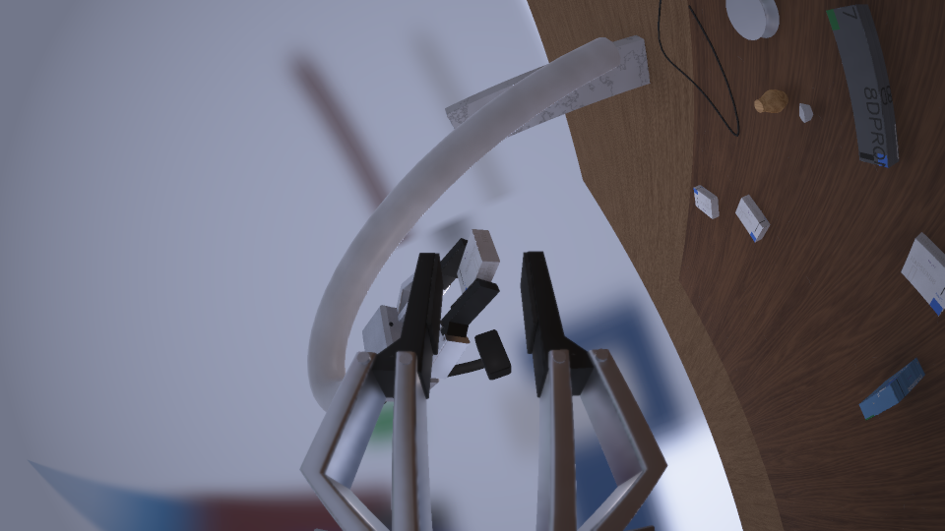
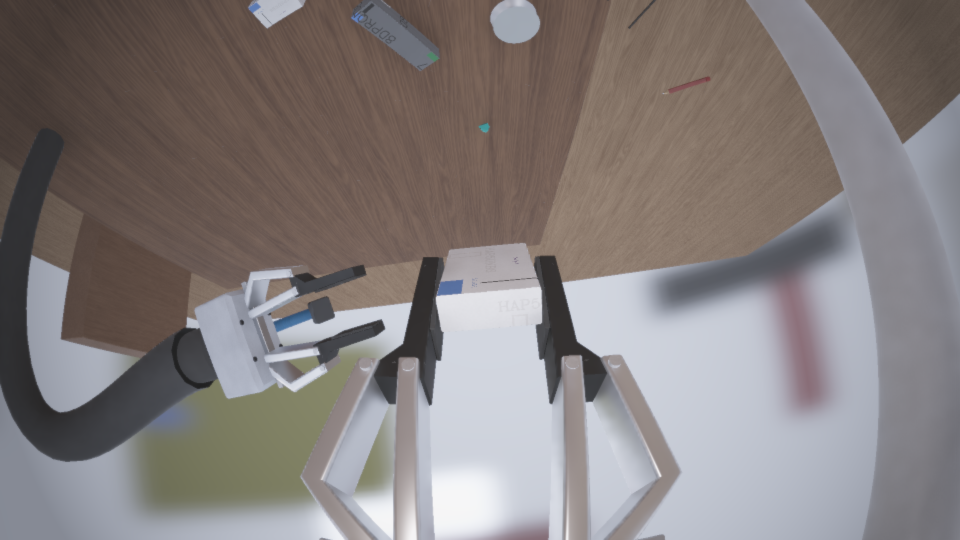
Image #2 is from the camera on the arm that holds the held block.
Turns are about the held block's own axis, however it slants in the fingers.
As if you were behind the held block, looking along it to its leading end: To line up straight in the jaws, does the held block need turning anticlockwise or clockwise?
clockwise
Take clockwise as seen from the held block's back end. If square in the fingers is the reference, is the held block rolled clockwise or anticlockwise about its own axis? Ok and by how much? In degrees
anticlockwise, 5°
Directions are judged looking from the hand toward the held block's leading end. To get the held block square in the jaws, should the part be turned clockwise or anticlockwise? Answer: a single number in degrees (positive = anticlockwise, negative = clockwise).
-5
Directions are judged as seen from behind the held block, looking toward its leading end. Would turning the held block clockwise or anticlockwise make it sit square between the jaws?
clockwise
